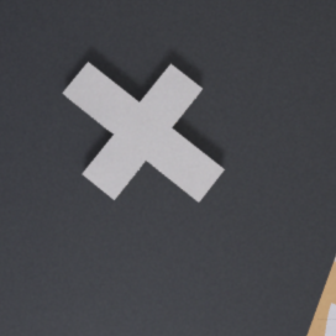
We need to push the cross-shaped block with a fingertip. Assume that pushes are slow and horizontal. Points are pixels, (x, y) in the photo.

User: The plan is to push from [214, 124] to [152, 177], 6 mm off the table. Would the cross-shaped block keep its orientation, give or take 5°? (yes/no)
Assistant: no
